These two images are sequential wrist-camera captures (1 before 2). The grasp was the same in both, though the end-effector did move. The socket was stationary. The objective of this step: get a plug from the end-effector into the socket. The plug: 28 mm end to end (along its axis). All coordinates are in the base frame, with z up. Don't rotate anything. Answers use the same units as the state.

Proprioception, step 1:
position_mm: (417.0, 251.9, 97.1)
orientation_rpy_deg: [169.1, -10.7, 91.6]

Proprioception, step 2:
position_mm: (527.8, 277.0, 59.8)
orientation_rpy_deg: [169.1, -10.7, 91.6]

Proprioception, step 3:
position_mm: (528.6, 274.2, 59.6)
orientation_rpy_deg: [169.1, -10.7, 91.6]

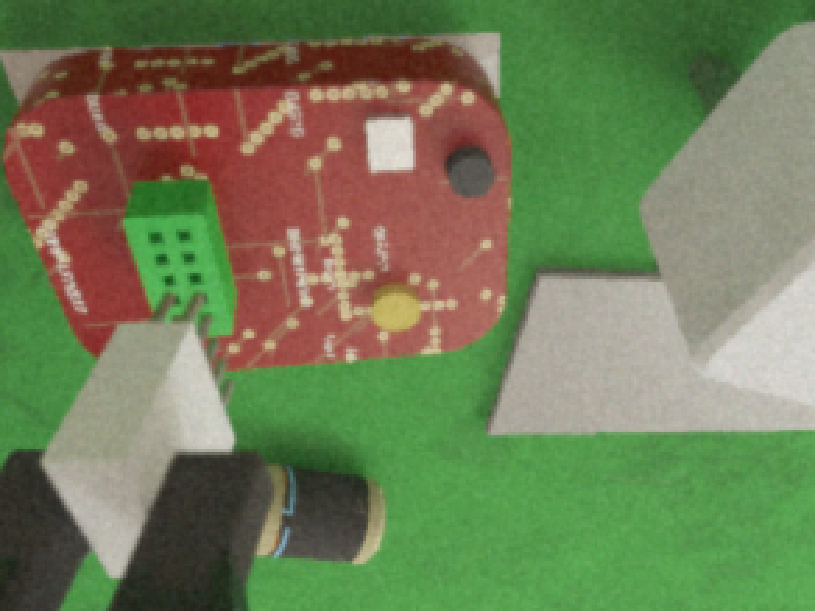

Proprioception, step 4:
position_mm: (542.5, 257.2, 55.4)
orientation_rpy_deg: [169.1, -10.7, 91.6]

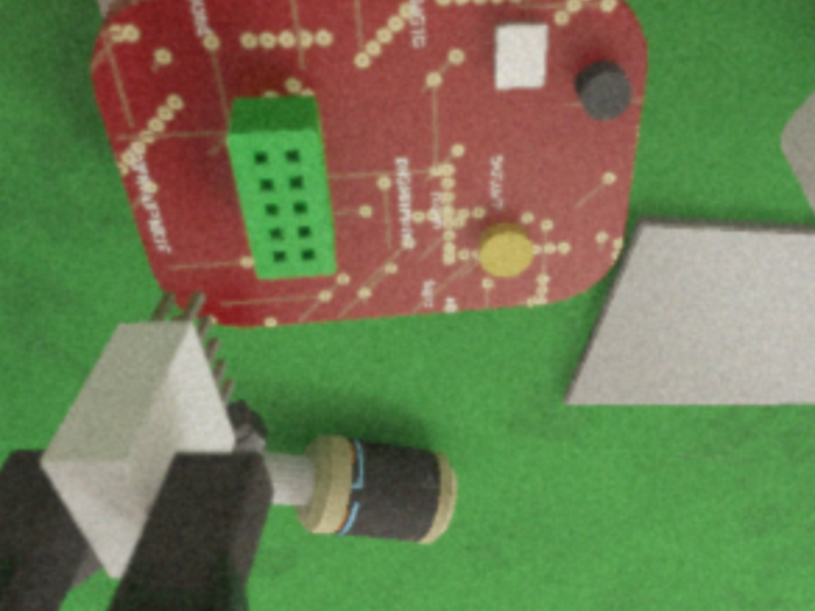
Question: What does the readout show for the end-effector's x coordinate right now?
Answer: 542.5 mm
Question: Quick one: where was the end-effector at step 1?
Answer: (417.0, 251.9, 97.1)
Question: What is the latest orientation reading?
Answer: [169.1, -10.7, 91.6]
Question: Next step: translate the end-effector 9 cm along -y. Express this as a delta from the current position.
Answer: (0.0, -90.0, 0.0)
